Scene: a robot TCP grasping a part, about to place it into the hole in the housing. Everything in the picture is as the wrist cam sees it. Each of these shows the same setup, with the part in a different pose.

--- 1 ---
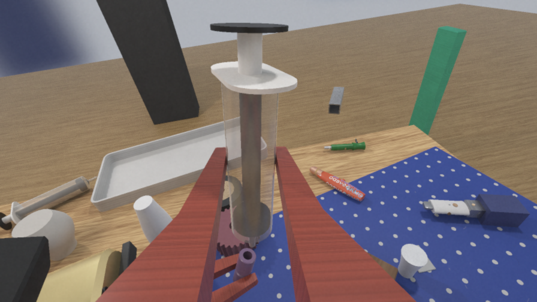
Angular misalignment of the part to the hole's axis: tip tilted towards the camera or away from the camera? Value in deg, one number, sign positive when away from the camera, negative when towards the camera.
3
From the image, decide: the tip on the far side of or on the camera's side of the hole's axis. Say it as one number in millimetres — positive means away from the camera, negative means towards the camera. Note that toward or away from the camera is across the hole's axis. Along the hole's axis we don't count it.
-8
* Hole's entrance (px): (247,255)

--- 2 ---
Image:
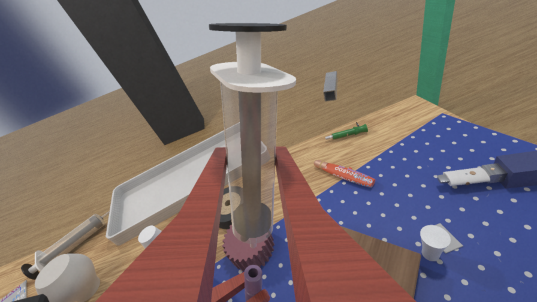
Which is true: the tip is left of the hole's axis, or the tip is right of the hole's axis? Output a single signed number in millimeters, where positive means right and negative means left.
0
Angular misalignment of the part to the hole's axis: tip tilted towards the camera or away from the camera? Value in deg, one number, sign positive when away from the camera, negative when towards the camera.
-1
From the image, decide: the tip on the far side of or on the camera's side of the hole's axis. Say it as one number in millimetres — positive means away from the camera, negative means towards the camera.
1
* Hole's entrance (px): (253,272)

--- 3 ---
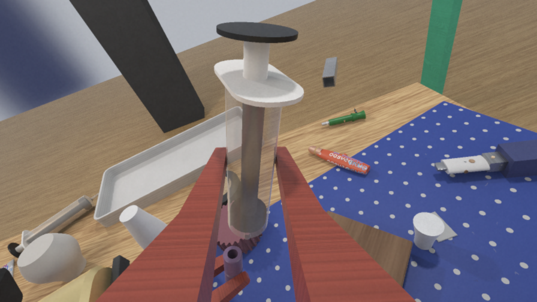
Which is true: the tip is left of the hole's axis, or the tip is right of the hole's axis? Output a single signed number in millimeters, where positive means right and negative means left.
8
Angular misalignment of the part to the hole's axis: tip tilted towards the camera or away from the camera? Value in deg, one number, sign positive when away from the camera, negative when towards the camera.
4
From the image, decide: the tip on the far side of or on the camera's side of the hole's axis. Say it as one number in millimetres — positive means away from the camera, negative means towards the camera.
5
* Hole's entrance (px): (232,253)

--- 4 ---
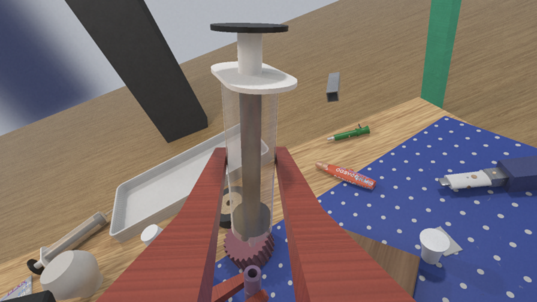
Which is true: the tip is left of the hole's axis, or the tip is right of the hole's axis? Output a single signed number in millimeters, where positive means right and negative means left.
0
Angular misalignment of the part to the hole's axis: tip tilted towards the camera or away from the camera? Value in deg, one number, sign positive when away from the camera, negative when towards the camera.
0
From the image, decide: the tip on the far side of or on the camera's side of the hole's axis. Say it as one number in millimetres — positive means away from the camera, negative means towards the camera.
0
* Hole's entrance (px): (252,273)

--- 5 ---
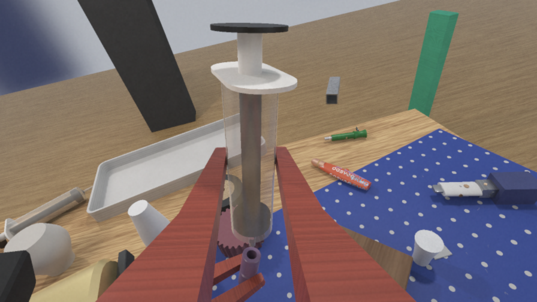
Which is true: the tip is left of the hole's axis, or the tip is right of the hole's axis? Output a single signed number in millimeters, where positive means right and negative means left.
-1
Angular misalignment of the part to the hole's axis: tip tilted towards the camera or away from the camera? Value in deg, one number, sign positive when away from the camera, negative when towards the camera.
2
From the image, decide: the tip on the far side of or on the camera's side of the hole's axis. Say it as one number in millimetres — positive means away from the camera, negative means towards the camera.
-1
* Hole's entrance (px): (251,254)

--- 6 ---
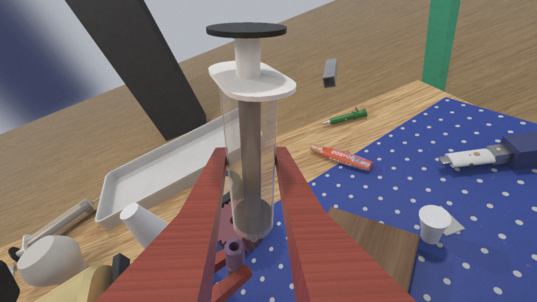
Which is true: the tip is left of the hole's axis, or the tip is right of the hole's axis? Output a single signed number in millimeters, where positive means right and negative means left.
11
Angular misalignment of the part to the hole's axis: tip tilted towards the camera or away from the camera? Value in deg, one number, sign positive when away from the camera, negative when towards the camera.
3
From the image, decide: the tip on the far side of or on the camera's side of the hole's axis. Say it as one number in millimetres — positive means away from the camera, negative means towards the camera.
3
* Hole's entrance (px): (234,246)

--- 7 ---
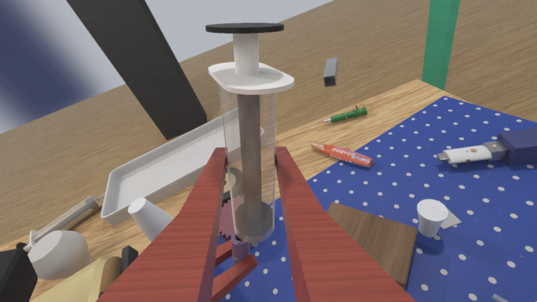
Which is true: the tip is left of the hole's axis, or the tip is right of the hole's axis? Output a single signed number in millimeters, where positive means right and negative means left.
8
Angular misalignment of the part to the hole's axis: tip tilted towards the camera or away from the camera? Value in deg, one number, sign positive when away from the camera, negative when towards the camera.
0
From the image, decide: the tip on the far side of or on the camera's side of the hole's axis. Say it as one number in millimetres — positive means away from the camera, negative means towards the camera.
-7
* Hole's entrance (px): (240,236)
